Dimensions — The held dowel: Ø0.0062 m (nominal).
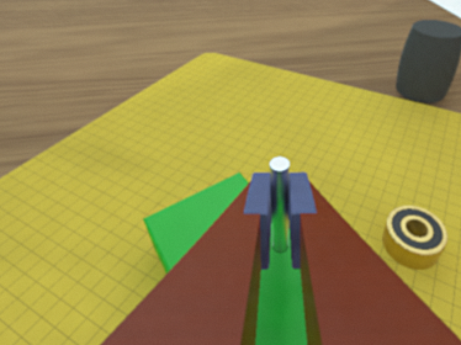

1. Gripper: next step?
It's lined up and straight, so slide it straight in.
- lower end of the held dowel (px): [280, 245]
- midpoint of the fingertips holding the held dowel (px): [279, 194]
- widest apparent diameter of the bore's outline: 16 px
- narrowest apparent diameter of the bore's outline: 14 px
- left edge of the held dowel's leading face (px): [272, 245]
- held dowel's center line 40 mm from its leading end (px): [279, 174]
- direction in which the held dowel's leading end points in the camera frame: [0.00, 0.80, 0.60]
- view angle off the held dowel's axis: 33°
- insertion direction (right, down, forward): [0.00, 0.80, 0.60]
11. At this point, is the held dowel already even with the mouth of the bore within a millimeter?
yes
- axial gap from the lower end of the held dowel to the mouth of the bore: 0.2 mm
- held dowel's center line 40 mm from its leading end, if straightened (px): [280, 175]
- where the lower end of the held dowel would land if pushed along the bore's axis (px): [280, 245]
